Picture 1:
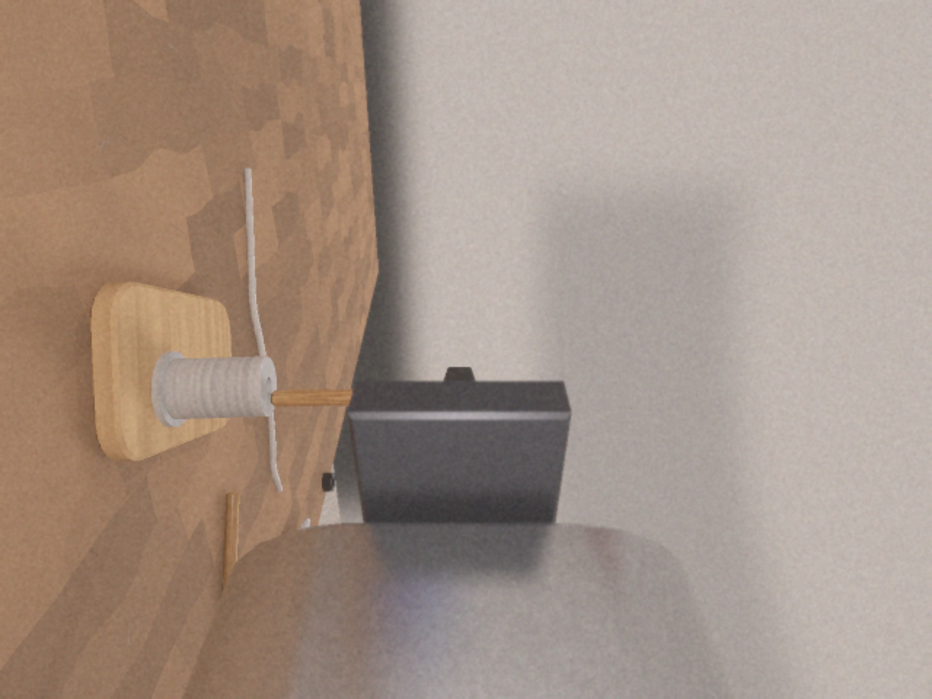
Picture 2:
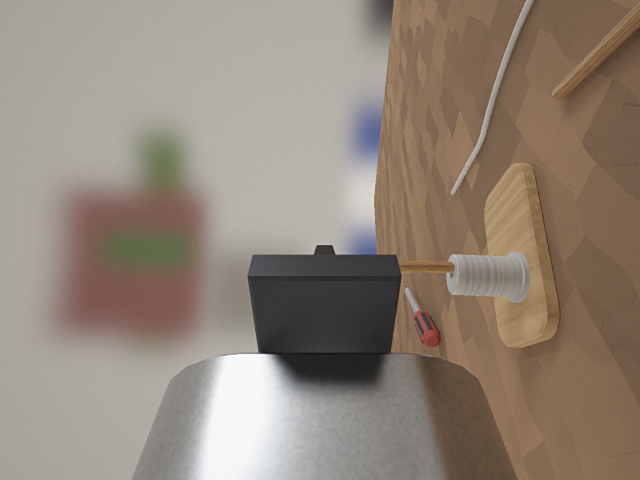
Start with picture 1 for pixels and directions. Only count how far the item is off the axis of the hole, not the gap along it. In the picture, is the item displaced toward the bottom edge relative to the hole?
Yes

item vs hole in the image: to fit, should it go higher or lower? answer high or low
high

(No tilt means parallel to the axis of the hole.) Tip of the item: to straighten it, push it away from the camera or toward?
Toward

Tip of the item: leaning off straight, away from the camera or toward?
Away

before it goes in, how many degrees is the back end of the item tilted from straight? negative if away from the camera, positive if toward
+2°

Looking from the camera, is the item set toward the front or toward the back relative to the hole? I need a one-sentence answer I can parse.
It is set toward the back.

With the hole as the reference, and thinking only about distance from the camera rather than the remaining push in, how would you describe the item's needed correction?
Closer to the camera

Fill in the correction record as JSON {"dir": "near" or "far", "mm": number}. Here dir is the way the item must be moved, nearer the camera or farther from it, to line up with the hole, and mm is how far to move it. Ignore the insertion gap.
{"dir": "near", "mm": 2}
